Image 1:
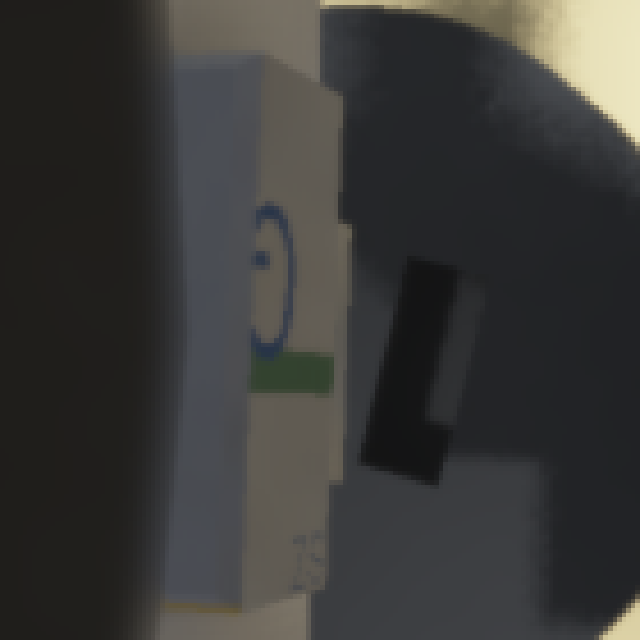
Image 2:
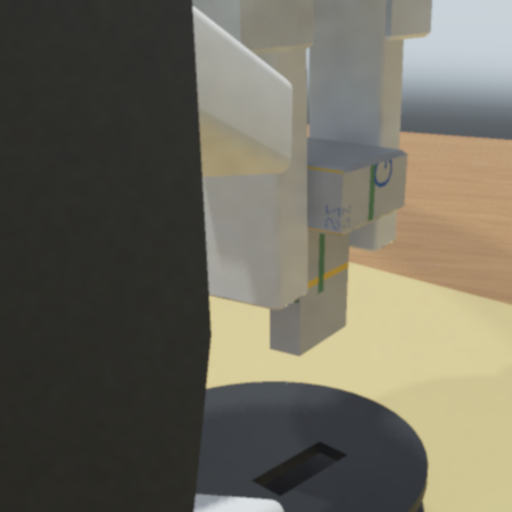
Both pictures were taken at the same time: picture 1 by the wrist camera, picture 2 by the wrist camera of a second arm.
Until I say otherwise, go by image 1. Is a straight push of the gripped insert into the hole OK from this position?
No. Swing the gripped insert's tail end 2.3° down in the image, pivoting on its leading end. Twist it 13.5° clockwise, as seen from its tail end. Shift the gripped insert 2.1 mm down in the image and 1.3 mm farther from the camera. Then slide it straight in.
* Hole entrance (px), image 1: [423, 371]
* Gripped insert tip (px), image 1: [305, 352]
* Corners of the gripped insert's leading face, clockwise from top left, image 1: [268, 226], [351, 226], [342, 481], [259, 477]
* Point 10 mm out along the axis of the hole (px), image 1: [390, 373]
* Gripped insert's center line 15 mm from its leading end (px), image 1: [222, 345]
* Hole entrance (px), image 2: [301, 467]
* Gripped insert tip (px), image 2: [309, 337]
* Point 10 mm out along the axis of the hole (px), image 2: [300, 431]
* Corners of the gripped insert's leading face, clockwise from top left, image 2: [269, 349], [318, 319], [346, 326], [299, 356]
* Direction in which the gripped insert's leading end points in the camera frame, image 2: [-0.06, 0.93, 0.36]
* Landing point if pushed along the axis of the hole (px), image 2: [309, 464]
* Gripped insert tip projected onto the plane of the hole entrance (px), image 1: [433, 351]
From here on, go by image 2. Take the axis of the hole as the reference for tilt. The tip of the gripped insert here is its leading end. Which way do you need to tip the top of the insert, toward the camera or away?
toward
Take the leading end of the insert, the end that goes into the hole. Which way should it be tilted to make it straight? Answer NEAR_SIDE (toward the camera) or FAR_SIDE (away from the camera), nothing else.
FAR_SIDE
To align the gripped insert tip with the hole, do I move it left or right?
Left
